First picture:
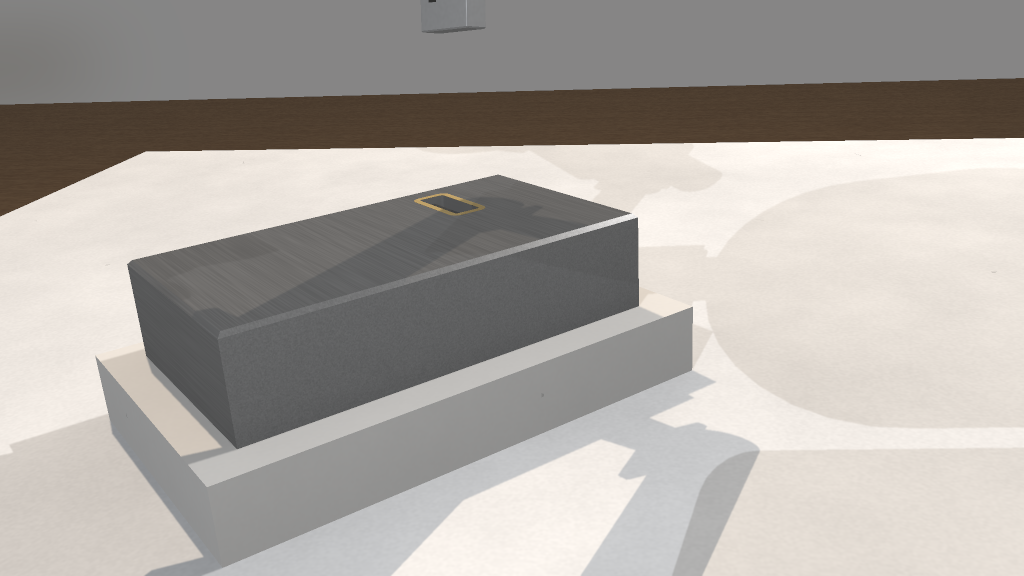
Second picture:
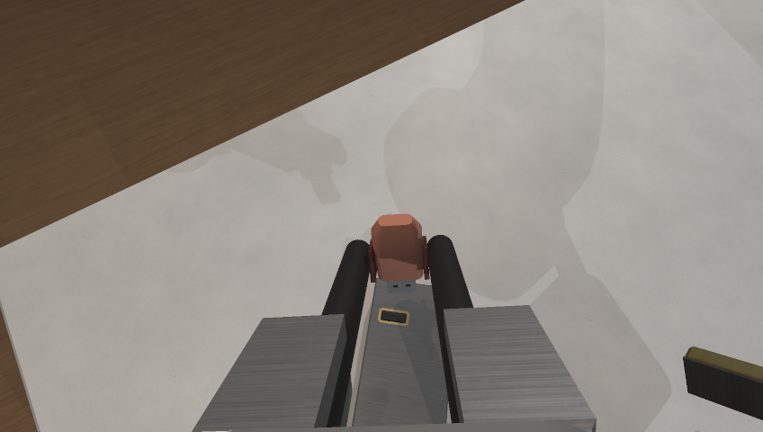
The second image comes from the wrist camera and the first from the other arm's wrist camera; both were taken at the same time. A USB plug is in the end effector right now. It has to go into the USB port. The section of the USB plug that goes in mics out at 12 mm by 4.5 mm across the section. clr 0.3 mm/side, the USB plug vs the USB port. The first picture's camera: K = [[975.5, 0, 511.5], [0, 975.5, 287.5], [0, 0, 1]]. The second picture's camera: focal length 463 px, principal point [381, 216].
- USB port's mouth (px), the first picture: [449, 204]
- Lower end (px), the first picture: [453, 30]
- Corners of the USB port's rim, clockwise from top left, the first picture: [419, 200], [442, 195], [480, 207], [456, 214]
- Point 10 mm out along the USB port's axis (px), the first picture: [444, 150]
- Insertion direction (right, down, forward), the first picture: [0.06, 0.93, 0.36]
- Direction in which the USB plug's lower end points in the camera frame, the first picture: [0.01, 0.98, 0.17]
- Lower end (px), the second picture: [402, 288]
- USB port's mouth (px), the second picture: [393, 316]
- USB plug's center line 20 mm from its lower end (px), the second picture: [399, 262]
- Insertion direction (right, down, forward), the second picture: [-0.02, 0.53, 0.85]
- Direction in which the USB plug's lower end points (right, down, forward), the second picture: [0.09, 0.65, 0.75]
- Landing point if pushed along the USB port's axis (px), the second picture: [398, 313]
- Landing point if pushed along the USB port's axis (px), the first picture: [466, 203]
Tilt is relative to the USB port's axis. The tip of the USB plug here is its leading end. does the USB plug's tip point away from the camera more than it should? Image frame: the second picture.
no
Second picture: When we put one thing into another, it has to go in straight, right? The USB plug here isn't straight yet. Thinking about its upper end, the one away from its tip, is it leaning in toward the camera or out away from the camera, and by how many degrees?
Out away from the camera, 8.4 degrees.
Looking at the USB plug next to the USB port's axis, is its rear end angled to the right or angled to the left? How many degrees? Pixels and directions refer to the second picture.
7.4° left
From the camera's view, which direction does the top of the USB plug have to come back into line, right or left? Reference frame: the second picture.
Right
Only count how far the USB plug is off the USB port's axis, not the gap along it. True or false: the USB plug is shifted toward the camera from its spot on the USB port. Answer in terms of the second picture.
False
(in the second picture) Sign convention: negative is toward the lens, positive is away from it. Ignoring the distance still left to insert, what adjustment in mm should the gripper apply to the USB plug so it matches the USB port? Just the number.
-2
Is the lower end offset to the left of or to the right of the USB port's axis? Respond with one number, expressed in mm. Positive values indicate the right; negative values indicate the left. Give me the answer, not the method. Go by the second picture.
2
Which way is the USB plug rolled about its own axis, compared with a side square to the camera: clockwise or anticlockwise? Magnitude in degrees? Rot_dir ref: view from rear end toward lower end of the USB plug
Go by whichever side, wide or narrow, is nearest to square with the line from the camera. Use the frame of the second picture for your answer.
3.1° clockwise
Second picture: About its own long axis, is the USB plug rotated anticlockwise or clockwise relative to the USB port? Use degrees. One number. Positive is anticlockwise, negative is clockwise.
8.8
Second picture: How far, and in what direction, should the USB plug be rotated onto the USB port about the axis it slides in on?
8.8 degrees clockwise
